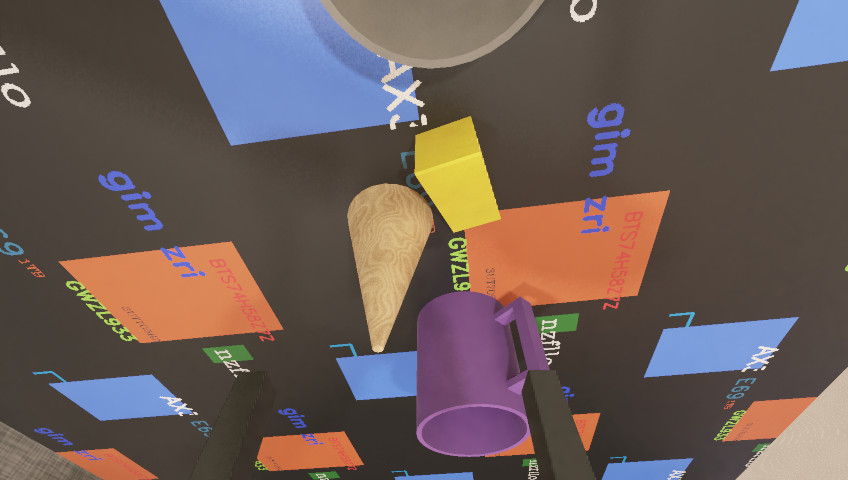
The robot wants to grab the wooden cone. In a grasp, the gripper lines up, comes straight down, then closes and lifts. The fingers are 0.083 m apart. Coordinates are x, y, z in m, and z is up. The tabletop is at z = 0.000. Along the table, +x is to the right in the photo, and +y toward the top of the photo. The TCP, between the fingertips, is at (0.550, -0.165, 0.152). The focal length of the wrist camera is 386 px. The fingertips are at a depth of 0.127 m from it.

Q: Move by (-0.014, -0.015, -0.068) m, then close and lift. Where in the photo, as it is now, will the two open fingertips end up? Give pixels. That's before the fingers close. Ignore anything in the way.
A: (291, 272) and (461, 272)

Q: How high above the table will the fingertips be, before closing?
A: 0.084 m

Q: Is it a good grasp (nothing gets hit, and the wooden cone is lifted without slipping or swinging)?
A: No.

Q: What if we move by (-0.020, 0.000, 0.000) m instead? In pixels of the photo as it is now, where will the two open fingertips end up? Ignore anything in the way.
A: (212, 383) and (465, 382)

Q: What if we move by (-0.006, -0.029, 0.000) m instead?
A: (274, 425) and (494, 423)

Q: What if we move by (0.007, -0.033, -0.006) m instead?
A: (315, 415) and (525, 414)

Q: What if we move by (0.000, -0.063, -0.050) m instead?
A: (329, 359) and (485, 359)

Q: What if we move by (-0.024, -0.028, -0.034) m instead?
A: (256, 346) and (444, 345)

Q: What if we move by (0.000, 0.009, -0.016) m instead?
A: (279, 325) and (518, 325)
